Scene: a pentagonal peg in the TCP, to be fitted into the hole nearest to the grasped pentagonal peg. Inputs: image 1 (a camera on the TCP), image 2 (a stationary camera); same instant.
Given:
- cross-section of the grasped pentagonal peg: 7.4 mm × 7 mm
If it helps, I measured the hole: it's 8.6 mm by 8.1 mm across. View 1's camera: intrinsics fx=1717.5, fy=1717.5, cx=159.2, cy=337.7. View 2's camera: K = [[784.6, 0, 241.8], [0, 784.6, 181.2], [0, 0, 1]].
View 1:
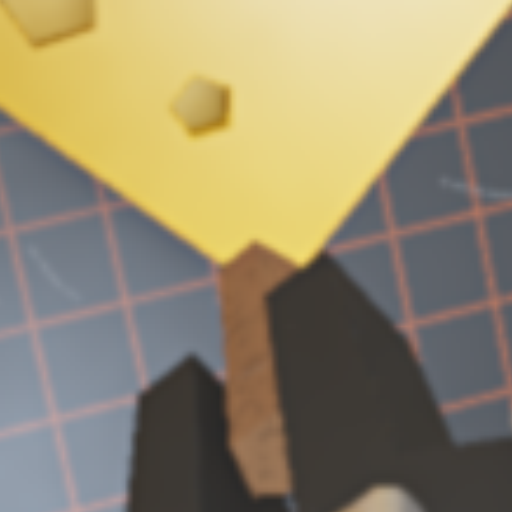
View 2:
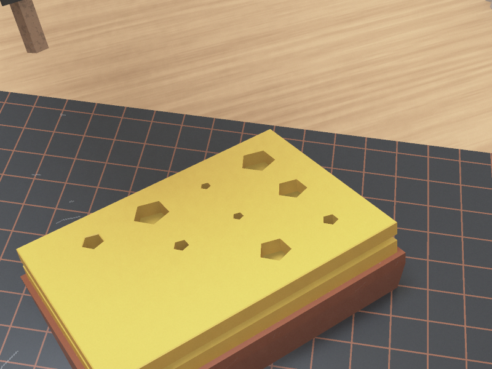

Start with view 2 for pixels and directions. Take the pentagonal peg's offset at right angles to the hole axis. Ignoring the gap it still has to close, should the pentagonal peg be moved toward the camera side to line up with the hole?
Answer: Yes

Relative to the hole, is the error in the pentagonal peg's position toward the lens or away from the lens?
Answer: Away from the lens

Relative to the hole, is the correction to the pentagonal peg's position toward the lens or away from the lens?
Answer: Toward the lens

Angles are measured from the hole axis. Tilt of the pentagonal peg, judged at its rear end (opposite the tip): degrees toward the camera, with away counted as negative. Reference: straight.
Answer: -8.0°

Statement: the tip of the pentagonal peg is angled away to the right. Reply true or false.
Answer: true

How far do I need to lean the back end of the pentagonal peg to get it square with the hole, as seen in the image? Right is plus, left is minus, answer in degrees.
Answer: 2.2°

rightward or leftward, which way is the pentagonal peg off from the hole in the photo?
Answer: rightward

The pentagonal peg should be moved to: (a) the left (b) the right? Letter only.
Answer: a

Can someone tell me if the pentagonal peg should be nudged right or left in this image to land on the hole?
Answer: It should be nudged left.
